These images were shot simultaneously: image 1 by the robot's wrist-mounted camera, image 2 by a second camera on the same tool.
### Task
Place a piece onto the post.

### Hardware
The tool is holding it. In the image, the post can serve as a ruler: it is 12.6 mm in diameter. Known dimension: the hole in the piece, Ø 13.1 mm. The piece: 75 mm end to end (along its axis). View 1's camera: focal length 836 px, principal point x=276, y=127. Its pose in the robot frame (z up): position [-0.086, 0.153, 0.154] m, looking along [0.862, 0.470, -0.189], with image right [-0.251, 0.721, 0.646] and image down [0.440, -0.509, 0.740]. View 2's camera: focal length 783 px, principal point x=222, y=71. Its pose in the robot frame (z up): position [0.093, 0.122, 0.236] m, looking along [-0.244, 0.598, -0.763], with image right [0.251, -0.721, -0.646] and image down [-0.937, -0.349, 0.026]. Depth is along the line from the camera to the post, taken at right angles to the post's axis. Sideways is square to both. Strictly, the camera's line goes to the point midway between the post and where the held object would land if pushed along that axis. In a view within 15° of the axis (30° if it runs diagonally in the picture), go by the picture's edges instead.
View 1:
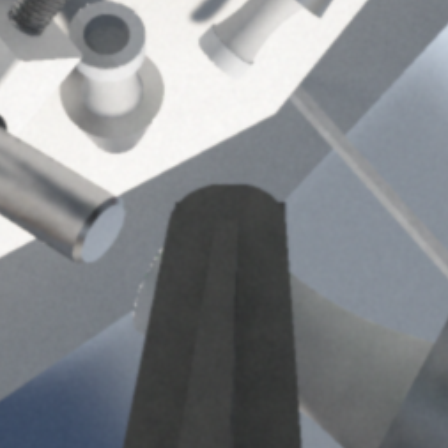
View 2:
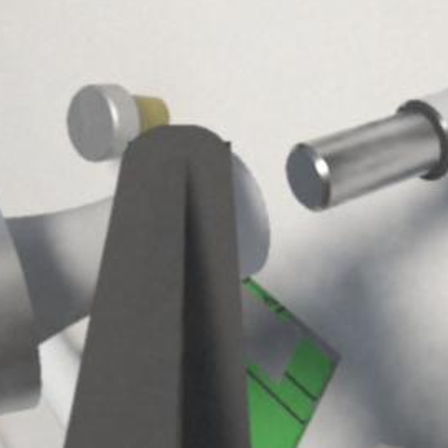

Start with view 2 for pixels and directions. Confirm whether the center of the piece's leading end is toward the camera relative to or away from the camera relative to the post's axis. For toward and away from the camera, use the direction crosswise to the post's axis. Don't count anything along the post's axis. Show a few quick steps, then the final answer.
View 2: leading end at x=233, y=209, post at x=303, y=179
View 1: leading end at x=176, y=269, post at x=103, y=233
Let g be the gap along the axis, d the offset away from view 2's camera, and s the offset downward in view 2
s ≈ 1.1 mm
In view 2 it looks 12.8 mm out along the axis: 0.84 g + 0.55 d = 12.8
In view 1 it looks -1.1 mm across the axis (down is positive): -0.94 d + 0.33 s = -1.1
Solving: g = 14.2 mm, d = 1.6 mm
Answer: away

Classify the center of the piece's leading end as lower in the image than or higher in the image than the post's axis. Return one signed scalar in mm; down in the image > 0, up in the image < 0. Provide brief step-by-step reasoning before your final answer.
Leading end at x=233, y=209, post at x=303, y=179
Gap along the axis ≈ 14.3 mm
Pushed straight on, it lands at x=301, y=186
Its miss has a component of 6.3 px down in the image
Scale that way ≈ 5.77 px/mm
Offset = 6.3 / 5.77 = 1.1 mm
Answer: 1.1
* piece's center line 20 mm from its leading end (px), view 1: x=285, y=335
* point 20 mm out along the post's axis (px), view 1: x=204, y=295
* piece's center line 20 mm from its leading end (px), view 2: x=124, y=245
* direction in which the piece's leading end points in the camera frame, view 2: [0.85, -0.19, 0.50]
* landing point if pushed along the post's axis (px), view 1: x=104, y=225

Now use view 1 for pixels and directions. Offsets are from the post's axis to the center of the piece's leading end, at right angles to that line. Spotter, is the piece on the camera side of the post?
Yes

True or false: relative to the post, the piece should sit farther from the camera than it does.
True
